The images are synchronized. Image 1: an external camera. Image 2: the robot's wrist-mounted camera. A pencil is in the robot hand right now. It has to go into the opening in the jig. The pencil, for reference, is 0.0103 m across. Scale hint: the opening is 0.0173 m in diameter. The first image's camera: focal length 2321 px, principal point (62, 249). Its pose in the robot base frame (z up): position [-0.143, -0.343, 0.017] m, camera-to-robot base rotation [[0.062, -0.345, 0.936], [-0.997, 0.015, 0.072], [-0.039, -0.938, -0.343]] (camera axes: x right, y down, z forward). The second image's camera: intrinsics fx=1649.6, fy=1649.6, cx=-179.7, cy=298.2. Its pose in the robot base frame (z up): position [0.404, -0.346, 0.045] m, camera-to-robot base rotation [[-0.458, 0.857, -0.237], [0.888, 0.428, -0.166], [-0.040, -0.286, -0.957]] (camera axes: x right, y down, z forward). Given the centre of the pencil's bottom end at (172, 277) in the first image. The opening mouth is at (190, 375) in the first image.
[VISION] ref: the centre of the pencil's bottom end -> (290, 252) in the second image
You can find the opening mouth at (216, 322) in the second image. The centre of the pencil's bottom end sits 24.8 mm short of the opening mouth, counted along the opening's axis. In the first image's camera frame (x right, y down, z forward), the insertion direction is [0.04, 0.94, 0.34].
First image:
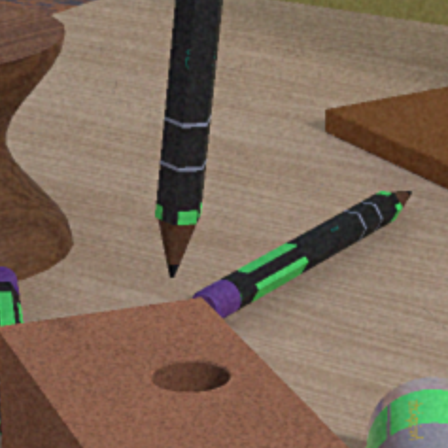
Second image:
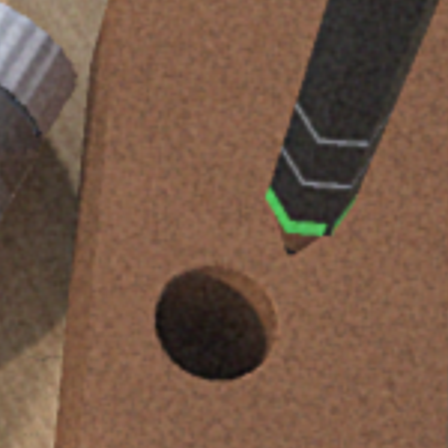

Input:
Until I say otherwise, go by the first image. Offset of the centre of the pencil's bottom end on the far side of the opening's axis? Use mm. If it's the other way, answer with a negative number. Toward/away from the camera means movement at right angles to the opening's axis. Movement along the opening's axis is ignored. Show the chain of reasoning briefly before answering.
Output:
The first image: leading end at (172, 277), opening at (190, 375)
The second image: leading end at (290, 252), opening at (216, 322)
Let g be the gap along the axis, d the offset away from the first image's camera, and s the offset to the right in the first image
s ≈ -3.4 mm
In the first image it looks 21.1 mm out along the axis: 0.92 g + 0.4 d = 21.1
In the second image it looks 12.7 mm out along the axis: 0.33 g - 0.93 d - 0.17 s = 12.7
Solving: g = 24.8 mm, d = -4.2 mm
So: -4.2
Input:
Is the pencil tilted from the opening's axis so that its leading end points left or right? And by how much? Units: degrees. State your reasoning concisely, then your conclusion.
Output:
Leading end at (172, 277)
50 mm back along its center line: (193, 57)
If it were straight, that would be at (166, 50)
The difference has a component of 26.8 px right
At about 4.88 px/mm, that's 26.8 / 4.88 = 5.5 mm
Its upper end leans asin(5.5 / 50) = 6° that way, so its leading end points left
So: Left, 6 degrees
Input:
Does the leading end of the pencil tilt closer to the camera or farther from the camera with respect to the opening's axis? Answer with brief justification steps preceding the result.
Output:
If it were straight, the pencil would be seen about 69° from end-on
It's seen about 64° from end-on
Its upper end leans 69 - 64 = 5° closer to the camera, so its leading end points farther from the camera
So: Farther
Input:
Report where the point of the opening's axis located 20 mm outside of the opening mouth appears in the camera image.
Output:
(188, 290)
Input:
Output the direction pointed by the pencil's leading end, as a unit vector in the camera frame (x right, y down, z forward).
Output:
[-0.07, 0.90, 0.43]
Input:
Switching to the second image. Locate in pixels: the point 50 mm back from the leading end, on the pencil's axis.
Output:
(368, 41)
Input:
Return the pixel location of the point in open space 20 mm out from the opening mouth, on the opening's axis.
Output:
(245, 280)
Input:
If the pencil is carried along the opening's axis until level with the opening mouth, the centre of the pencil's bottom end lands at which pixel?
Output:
(250, 306)
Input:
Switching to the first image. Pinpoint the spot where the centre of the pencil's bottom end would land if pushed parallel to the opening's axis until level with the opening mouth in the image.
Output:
(174, 383)
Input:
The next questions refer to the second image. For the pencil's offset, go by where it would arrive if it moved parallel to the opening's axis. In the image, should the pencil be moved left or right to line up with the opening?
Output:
Left
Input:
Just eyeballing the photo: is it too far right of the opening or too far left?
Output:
It's too far right.
